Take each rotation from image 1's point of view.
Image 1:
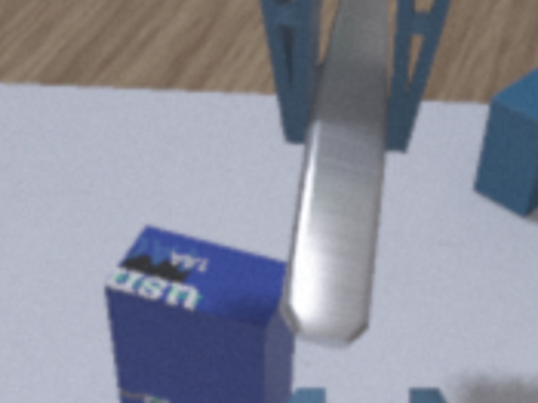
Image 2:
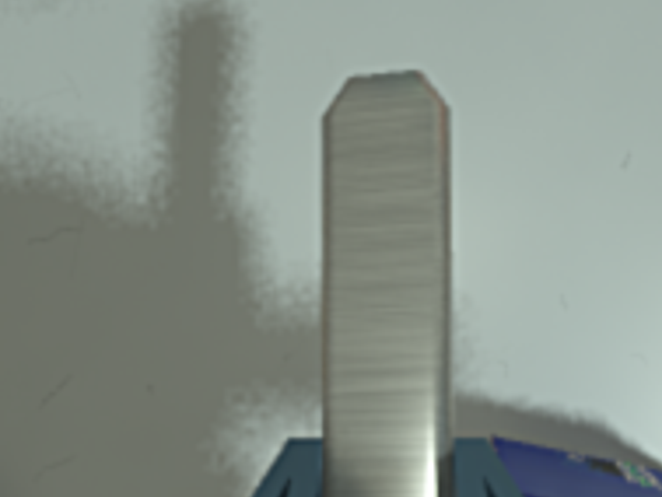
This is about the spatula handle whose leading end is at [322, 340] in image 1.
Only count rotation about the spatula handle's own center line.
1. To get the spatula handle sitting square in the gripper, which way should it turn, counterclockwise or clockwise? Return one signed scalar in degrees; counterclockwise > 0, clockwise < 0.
14

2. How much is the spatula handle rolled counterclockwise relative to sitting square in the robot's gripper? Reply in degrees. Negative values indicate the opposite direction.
-14

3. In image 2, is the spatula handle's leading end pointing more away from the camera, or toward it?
Away
